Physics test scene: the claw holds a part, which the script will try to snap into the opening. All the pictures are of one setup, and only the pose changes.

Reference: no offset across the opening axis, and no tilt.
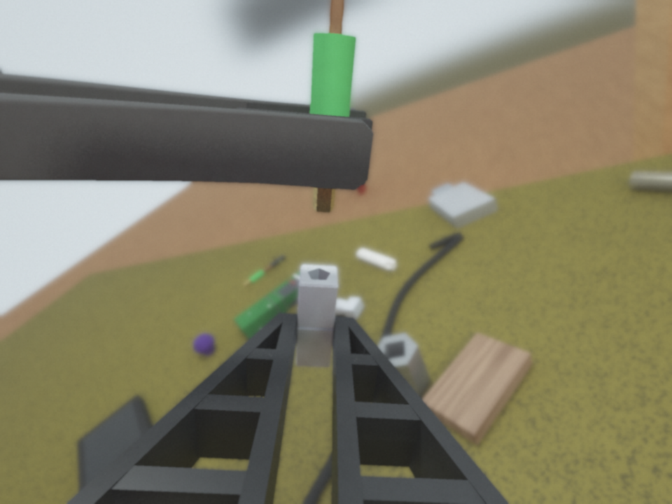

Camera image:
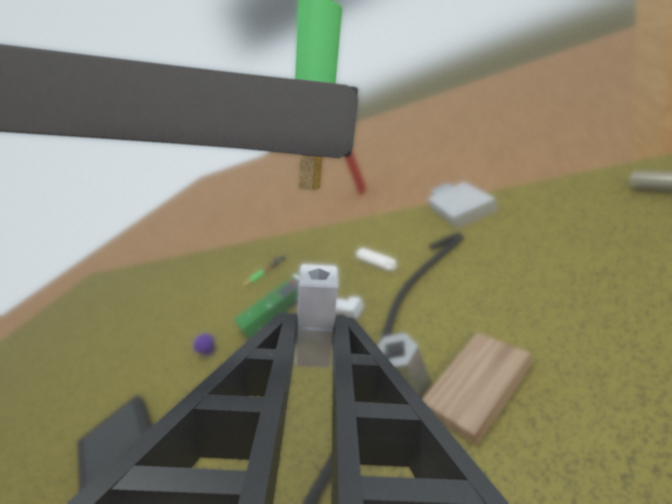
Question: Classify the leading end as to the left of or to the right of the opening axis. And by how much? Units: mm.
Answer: 3 mm left

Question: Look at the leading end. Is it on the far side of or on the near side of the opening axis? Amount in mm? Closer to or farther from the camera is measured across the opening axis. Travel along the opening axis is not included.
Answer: 0 mm

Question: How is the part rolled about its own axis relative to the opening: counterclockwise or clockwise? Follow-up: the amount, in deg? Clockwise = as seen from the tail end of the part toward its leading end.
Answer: 17° clockwise
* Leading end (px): [308, 188]
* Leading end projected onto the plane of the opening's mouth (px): [304, 273]
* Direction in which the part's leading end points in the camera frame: [-0.10, 0.92, 0.39]
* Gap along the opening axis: 19 mm

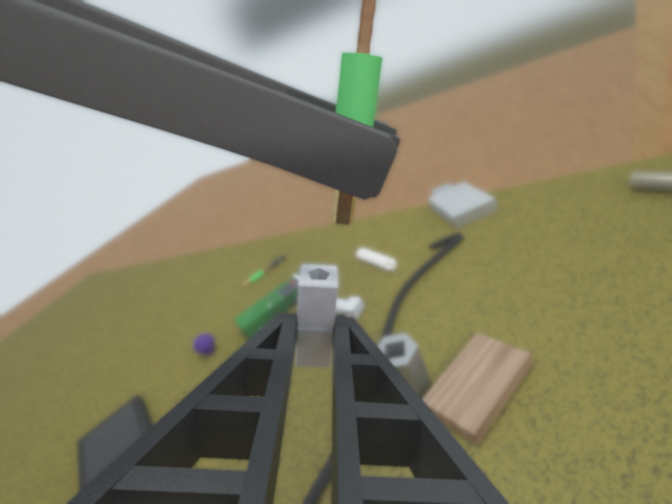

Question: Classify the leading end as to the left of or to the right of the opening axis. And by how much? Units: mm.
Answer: 4 mm right

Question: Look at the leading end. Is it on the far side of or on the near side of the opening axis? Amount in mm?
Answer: 0 mm

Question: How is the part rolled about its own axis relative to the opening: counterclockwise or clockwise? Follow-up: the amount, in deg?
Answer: 2° clockwise
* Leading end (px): [342, 221]
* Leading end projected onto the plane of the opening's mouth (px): [337, 275]
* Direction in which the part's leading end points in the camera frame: [-0.10, 0.89, 0.44]
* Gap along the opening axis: 13 mm

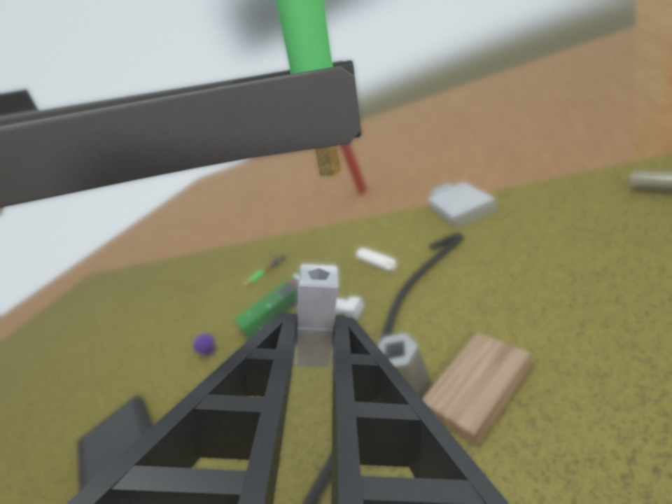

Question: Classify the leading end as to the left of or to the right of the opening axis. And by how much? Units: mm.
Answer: 1 mm right

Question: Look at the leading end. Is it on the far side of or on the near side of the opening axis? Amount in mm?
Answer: 2 mm to the far side

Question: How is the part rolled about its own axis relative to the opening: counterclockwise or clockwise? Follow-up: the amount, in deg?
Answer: 19° clockwise
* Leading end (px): [329, 172]
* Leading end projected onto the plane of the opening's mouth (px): [322, 270]
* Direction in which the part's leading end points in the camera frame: [0.15, 0.84, 0.52]
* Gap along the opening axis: 22 mm

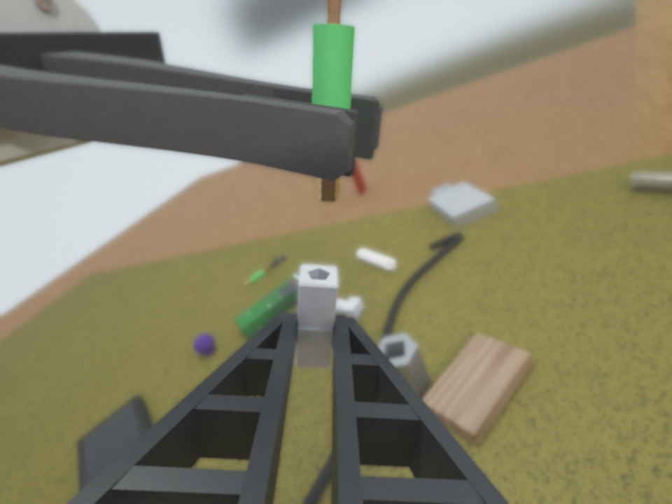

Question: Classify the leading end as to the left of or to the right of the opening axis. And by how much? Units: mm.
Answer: 1 mm right

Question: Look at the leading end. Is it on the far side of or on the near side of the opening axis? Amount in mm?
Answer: 2 mm to the far side

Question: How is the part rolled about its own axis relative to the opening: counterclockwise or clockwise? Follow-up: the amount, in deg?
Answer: 2° clockwise
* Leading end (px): [328, 198]
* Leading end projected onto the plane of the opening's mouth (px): [323, 269]
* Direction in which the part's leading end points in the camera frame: [-0.04, 0.88, 0.48]
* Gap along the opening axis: 16 mm

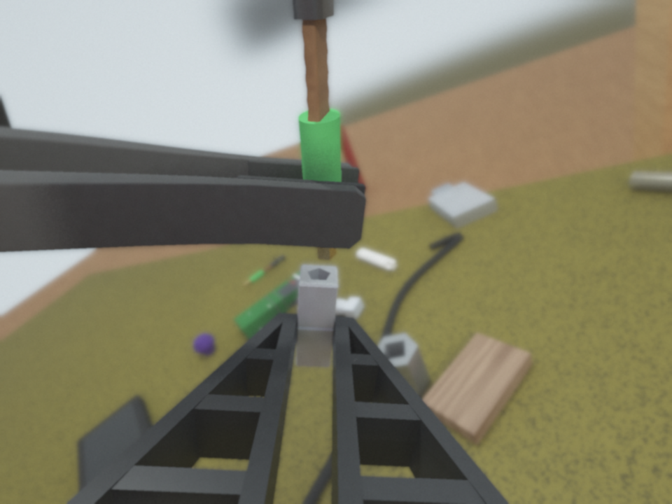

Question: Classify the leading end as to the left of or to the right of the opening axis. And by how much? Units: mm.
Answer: 1 mm right

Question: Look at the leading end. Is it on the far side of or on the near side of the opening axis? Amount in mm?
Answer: 2 mm to the far side

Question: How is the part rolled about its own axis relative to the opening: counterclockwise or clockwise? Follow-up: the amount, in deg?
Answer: 15° clockwise
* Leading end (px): [326, 255]
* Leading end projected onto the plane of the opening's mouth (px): [324, 270]
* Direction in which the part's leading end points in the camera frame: [0.02, 0.80, 0.60]
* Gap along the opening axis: 4 mm

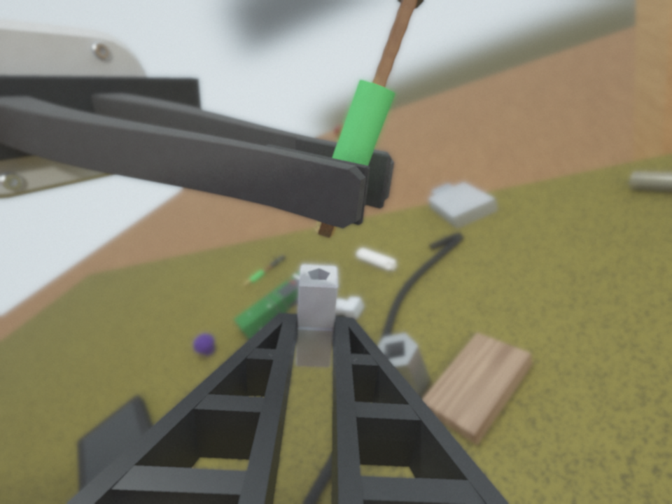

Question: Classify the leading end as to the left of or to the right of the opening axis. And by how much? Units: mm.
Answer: 0 mm

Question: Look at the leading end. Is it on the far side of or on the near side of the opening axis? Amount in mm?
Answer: 1 mm to the far side

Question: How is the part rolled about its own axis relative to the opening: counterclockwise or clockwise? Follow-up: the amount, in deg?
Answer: 2° clockwise
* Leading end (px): [323, 233]
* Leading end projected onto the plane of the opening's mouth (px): [321, 272]
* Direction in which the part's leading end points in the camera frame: [-0.34, 0.86, 0.38]
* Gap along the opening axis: 9 mm

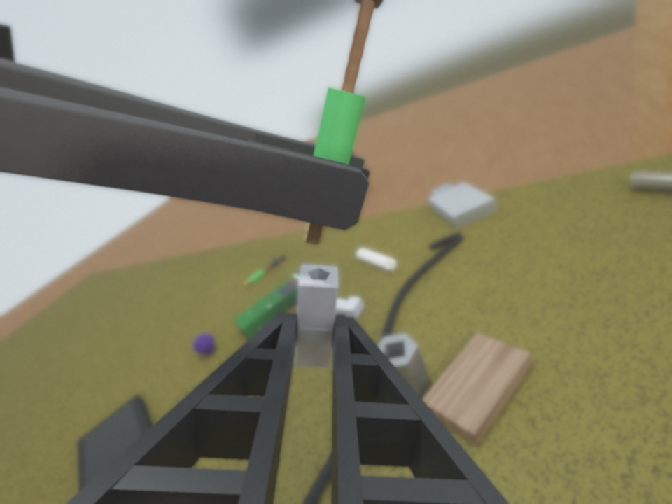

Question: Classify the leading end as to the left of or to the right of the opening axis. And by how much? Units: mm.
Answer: 2 mm left

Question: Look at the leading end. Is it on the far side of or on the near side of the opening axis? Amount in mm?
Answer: 1 mm to the far side

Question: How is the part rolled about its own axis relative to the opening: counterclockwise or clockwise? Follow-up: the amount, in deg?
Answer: 1° clockwise
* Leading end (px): [312, 240]
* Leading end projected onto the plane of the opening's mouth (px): [310, 270]
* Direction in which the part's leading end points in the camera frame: [-0.24, 0.88, 0.42]
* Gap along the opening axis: 7 mm
